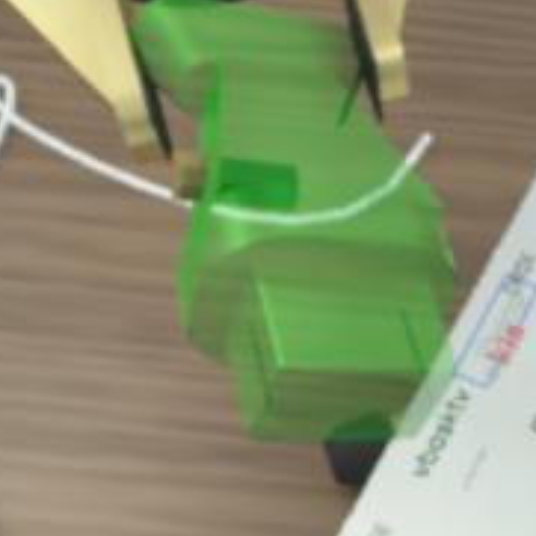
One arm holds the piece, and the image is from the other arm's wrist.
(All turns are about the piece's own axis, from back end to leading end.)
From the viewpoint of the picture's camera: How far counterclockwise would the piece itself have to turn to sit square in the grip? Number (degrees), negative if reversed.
27.4
